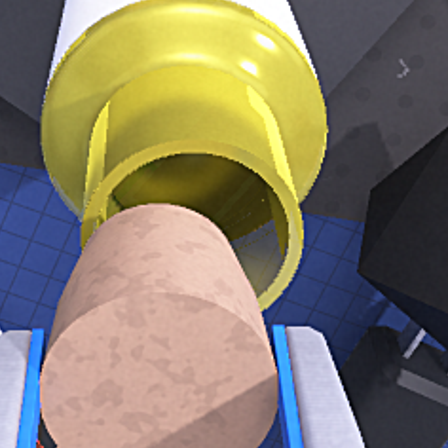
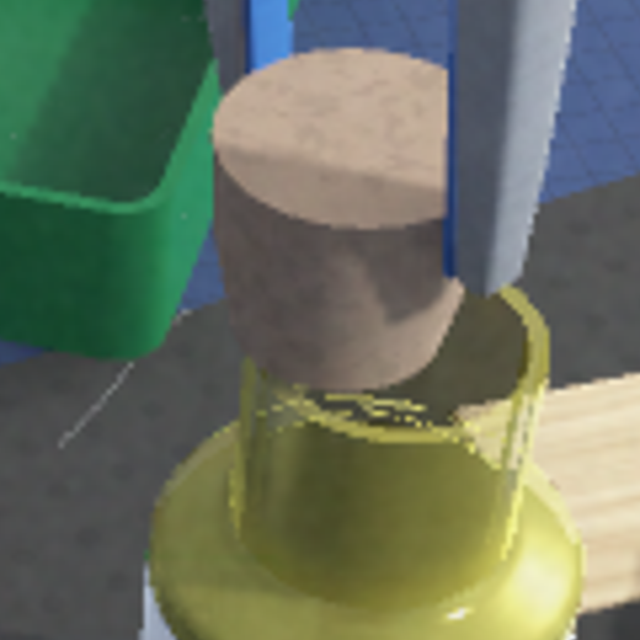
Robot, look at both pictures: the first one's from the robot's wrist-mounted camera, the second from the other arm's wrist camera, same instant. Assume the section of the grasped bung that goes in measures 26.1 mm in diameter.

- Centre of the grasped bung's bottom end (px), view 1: [157, 272]
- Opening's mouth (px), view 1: [192, 239]
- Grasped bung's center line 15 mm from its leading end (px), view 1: [158, 347]
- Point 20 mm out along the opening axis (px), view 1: [199, 336]
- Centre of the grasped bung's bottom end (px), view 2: [336, 320]
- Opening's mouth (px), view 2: [397, 339]
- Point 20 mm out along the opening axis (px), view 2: [422, 181]
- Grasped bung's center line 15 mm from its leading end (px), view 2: [350, 202]
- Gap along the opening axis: 1 mm
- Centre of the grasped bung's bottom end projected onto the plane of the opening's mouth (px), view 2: [335, 330]
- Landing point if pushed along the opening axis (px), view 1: [157, 266]

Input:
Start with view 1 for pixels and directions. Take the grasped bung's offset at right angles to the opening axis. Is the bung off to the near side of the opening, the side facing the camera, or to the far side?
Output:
far

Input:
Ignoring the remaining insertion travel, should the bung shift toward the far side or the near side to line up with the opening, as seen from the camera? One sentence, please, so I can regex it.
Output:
It should shift toward the near side.

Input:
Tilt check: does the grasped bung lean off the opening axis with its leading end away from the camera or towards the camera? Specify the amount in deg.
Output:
0 deg

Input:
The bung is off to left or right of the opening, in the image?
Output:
Left

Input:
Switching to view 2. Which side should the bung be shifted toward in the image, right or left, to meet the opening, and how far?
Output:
Right, 6 mm

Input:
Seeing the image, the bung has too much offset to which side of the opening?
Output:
The left

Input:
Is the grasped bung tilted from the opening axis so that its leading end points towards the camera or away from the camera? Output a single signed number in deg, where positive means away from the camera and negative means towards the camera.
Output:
0
